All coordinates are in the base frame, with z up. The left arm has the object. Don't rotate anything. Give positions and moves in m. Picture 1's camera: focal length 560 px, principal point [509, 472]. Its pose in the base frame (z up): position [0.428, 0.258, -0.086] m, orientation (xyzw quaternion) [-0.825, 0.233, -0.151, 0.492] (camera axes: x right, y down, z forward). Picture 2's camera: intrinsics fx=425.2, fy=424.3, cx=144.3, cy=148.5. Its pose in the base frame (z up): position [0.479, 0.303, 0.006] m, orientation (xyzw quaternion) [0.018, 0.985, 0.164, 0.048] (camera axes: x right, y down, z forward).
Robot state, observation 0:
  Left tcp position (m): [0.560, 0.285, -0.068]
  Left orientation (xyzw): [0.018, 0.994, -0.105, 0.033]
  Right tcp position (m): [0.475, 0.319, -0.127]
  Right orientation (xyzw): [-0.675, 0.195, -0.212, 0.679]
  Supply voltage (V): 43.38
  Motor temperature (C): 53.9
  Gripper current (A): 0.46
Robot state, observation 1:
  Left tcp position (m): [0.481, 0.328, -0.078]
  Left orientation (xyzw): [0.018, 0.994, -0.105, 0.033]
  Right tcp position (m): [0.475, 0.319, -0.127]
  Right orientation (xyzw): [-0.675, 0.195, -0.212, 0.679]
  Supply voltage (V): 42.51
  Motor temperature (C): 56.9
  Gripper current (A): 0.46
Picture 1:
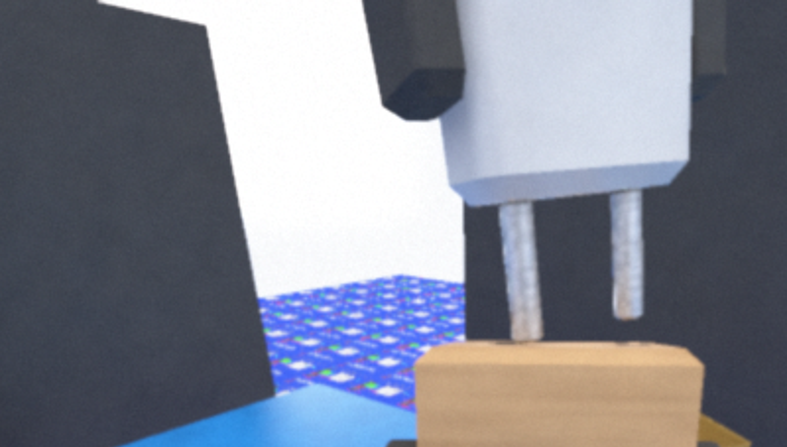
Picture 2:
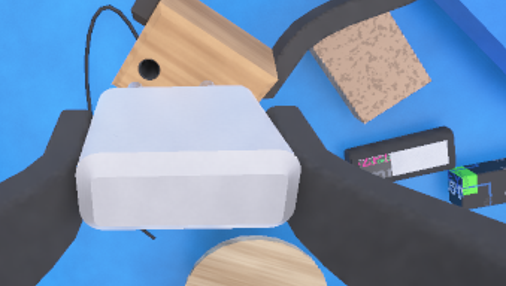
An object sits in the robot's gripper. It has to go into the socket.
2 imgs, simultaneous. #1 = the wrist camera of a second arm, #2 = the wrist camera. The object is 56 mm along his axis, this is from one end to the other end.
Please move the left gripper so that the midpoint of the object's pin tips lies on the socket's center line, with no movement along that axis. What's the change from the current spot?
[-0.002, 0.001, 0.000]
